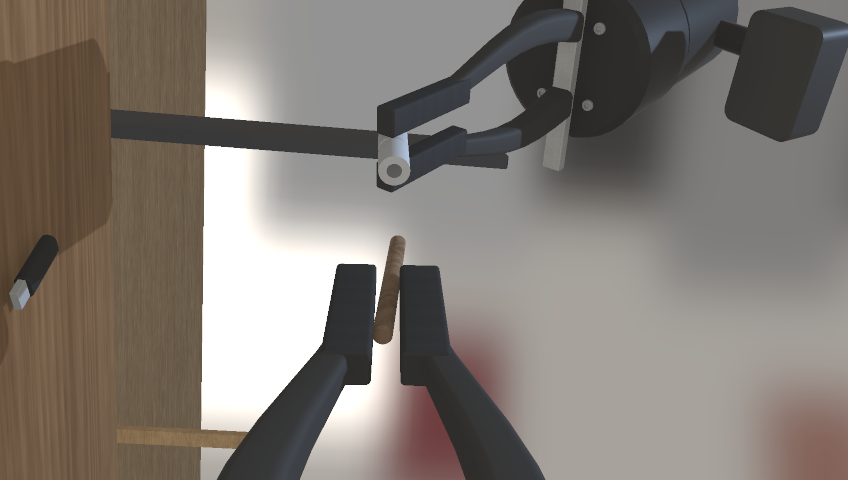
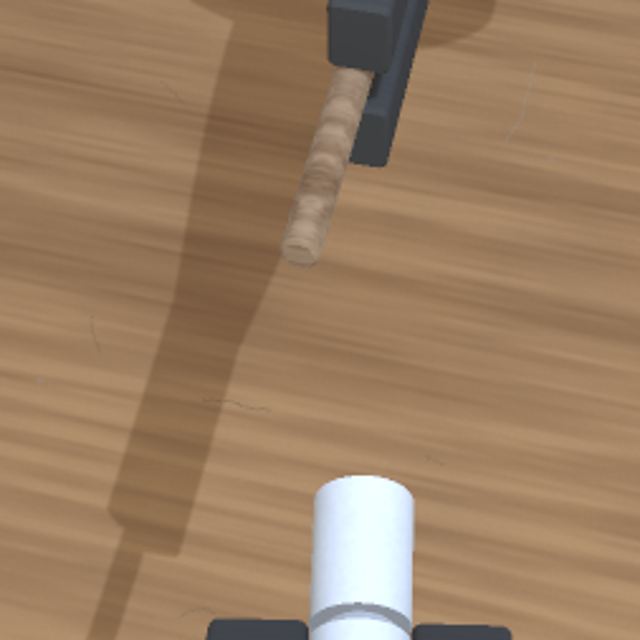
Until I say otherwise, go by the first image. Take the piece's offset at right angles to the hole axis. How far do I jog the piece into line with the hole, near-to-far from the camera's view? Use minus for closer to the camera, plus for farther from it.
-7.6 mm
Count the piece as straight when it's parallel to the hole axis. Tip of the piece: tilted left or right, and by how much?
Right by 4°
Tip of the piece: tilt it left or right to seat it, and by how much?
Left by 4°
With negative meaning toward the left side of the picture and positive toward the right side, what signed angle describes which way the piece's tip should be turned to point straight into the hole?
-4°
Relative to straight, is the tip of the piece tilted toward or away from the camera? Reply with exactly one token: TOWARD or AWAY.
AWAY
